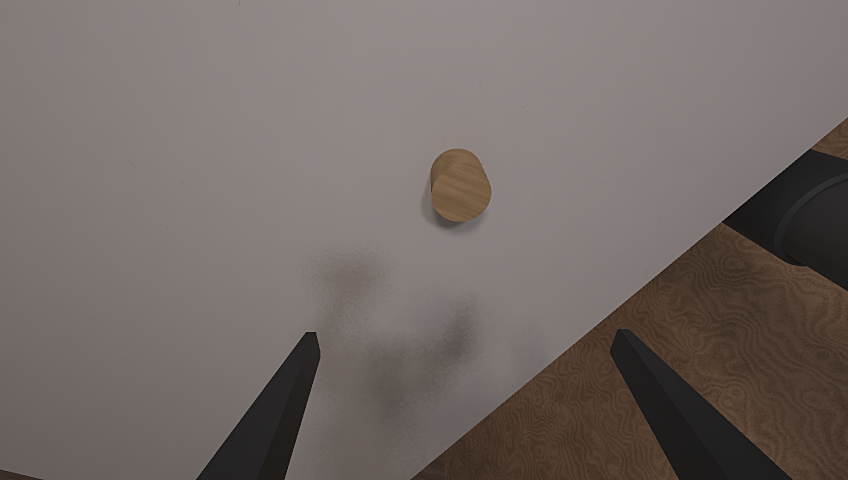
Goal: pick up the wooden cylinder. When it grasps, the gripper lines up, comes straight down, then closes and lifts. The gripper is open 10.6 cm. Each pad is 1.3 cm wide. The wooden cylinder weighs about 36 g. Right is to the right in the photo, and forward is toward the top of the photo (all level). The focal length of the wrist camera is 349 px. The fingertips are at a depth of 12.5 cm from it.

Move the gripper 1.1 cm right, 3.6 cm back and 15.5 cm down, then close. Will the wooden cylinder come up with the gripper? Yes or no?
No

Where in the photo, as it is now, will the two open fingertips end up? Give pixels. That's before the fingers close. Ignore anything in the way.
(389, 227) and (522, 225)

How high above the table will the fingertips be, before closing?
2.7 cm

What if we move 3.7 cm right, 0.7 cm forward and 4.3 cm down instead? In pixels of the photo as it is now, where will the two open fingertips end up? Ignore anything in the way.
(421, 260) and (654, 257)

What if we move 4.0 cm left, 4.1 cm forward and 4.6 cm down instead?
(235, 187) and (492, 185)
